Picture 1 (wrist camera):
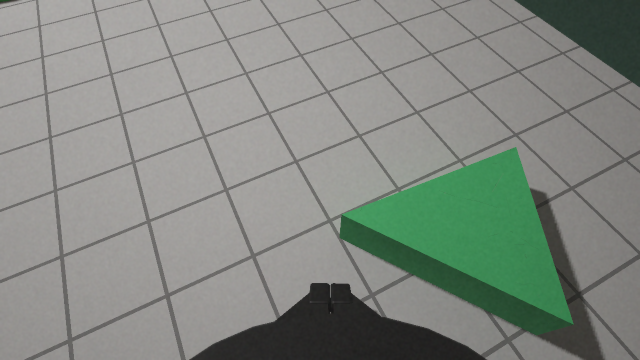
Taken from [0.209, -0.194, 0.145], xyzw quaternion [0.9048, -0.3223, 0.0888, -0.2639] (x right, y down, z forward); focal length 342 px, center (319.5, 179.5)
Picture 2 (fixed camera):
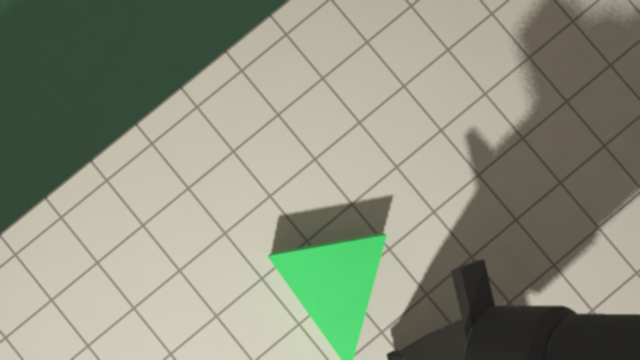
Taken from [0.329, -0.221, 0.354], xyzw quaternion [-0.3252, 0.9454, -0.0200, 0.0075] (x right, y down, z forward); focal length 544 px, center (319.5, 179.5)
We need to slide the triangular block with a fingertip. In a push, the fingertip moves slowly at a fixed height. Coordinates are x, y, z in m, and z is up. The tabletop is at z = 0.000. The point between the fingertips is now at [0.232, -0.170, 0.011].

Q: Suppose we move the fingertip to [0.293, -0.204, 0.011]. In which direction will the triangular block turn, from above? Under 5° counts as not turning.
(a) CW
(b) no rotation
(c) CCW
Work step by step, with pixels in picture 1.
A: The push goes from [330, 291] to [501, 262].
In picture 1, it goes mostly right.
The center of mass is at [463, 232].
The push's line passes below the center of mass.
Pushing right, below the center of mass, turns it counterclockwise.
Answer: c
